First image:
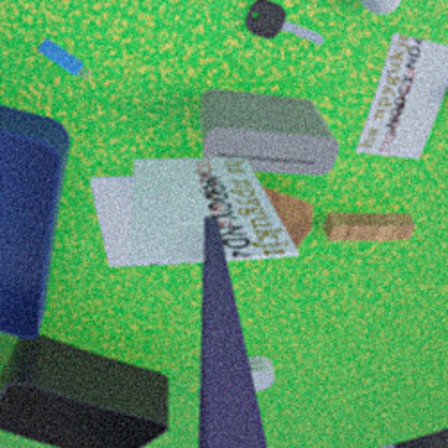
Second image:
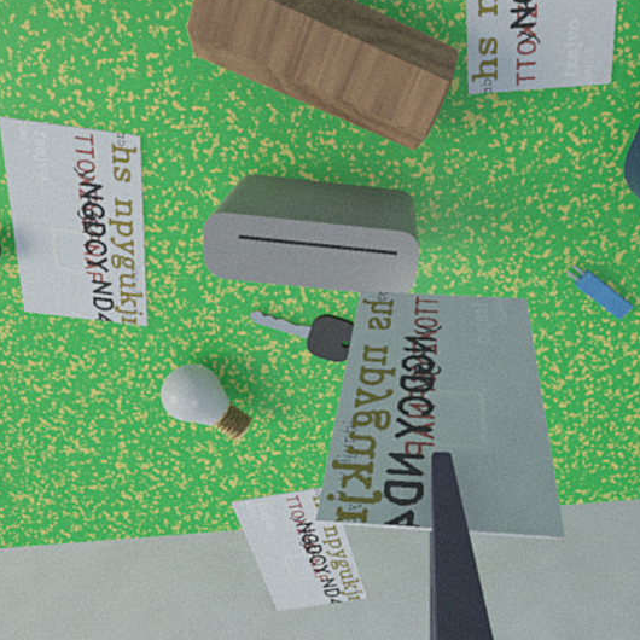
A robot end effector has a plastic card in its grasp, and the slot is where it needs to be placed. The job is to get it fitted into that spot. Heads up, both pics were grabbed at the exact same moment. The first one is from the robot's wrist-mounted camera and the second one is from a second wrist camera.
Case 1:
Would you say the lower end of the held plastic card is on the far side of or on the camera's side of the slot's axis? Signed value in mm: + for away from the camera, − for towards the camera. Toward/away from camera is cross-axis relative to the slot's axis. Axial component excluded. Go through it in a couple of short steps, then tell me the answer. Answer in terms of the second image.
The second image: tip at (443, 295), slot at (318, 245)
The first image: tip at (190, 159), slot at (267, 159)
Let g be the gap along the axis, d the offset away from the second image's camera, and s the offset to the right in the second image
s ≈ 42.6 mm
In the second image it looks 3.6 mm out along the axis: 0.38 g + 0.89 d - 0.24 s = 3.6
In the first image it looks -11.1 mm out along the axis: 0.56 g - 0.75 d - 0.34 s = -11.1
Solving: g = 17.1 mm, d = 8.2 mm
Answer: 8.2
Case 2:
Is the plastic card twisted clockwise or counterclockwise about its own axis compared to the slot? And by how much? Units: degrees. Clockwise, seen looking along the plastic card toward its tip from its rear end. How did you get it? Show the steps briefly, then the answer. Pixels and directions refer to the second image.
Across its tip, its midline runs from (365, 291) to (522, 299)
Matched to the slot, that would run from (365, 285) to (520, 305)
So it's rolled about 6° counterclockwise
Answer: counterclockwise, 6°
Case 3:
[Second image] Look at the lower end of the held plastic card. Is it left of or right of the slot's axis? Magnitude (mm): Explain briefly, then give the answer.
Tip at (443, 295), slot at (318, 245)
Gap along the axis ≈ 16.9 mm
Pushed straight in, it lands at (439, 274)
Its miss has a component of 122.8 px right
Scale that way ≈ 2.88 px/mm
Offset = 122.8 / 2.88 = 42.6 mm
Answer: right, 42.6 mm
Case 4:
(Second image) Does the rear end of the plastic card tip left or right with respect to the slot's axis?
left
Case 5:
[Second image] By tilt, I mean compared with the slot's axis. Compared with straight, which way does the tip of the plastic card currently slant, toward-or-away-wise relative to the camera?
Toward the camera
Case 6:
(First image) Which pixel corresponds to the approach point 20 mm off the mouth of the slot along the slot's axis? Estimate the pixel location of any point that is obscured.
(274, 180)
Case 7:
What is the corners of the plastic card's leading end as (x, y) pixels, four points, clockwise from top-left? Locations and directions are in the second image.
(365, 290), (522, 298), (521, 300), (365, 293)
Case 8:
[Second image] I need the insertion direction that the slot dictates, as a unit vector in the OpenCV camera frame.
[0.00, -0.44, 0.90]
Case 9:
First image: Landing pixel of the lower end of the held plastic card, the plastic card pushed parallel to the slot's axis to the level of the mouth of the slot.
(189, 141)
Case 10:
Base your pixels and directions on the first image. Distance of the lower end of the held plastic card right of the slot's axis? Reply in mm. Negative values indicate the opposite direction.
-38.7
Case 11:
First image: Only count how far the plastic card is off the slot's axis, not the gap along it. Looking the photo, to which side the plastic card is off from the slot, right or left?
Left
